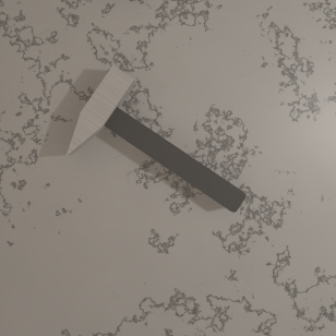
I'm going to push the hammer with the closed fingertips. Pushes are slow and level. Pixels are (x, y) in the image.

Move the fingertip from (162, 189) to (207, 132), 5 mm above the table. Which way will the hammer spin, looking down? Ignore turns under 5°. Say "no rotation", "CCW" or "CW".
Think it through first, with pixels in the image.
In the image, it goes mostly up.
The center of mass is at (109, 111).
The push's line passes right of the center of mass.
Pushing up, right of the center of mass, turns it counterclockwise.
Answer: CCW
